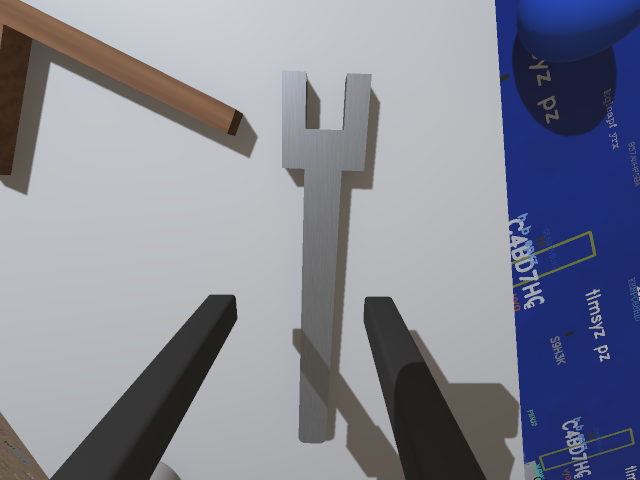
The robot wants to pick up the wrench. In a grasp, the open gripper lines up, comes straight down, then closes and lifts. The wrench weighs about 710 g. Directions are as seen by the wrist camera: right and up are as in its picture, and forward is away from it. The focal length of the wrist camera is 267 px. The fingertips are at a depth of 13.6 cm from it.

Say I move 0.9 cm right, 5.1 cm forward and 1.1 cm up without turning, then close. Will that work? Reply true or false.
true
